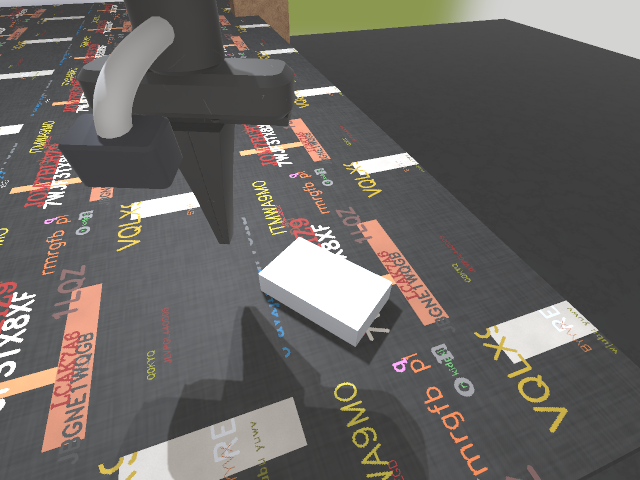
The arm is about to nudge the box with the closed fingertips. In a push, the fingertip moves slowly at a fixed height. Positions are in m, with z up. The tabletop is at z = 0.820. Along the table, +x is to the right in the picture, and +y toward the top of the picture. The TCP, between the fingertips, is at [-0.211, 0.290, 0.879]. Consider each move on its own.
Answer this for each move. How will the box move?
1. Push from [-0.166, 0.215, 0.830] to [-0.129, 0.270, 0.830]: It slides along with almost no turn.
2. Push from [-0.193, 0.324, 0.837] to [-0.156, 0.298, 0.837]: It slides along with almost no turn.
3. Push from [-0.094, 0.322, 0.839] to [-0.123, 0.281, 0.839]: It slides along with almost no turn.
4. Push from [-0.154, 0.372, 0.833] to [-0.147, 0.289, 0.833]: It slides, and turns counterclockwise by about 20° (seen from above).
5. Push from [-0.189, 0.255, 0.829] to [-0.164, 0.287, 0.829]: It slides, and turns clockwise by about 20° (seen from above).
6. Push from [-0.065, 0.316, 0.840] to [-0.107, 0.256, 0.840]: It slides, and turns clockwise by about 35° (seen from above).
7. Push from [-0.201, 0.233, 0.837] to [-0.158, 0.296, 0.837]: It slides, and turns clockwise by about 25° (seen from above).
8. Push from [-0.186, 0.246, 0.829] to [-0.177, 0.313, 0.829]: It slides, and turns clockwise by about 30° (seen from above).
